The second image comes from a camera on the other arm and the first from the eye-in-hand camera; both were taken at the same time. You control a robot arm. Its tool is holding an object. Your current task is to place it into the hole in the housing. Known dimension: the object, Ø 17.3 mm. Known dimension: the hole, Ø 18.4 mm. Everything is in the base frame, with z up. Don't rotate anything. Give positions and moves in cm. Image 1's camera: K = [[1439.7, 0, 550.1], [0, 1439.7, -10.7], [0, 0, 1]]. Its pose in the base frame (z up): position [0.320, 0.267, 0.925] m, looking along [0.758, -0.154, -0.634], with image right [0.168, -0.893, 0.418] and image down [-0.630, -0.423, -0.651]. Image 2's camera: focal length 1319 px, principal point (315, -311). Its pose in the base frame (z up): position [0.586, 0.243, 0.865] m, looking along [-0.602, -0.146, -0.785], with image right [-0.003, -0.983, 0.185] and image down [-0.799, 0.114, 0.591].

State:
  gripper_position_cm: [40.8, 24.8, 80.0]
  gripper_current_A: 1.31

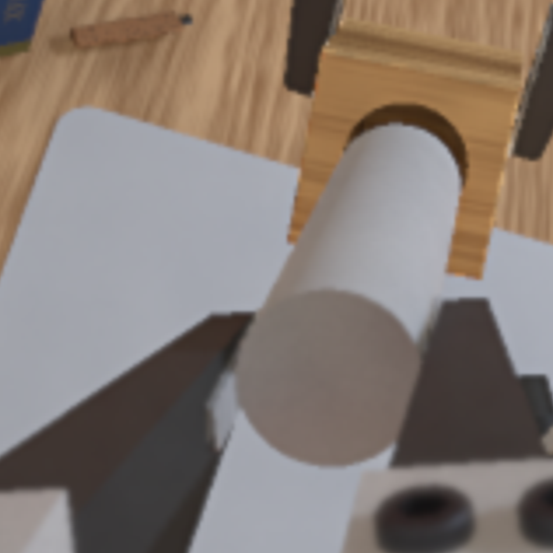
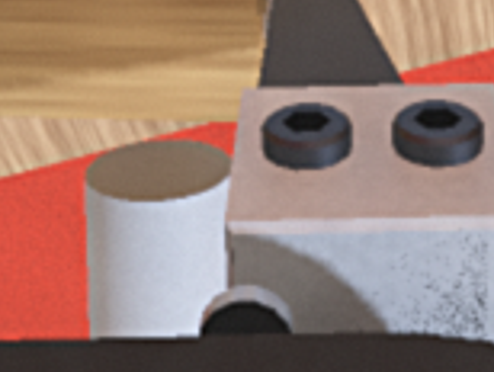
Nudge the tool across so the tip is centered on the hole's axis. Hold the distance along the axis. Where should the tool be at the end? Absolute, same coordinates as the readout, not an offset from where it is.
[40.8, 24.8, 80.0]
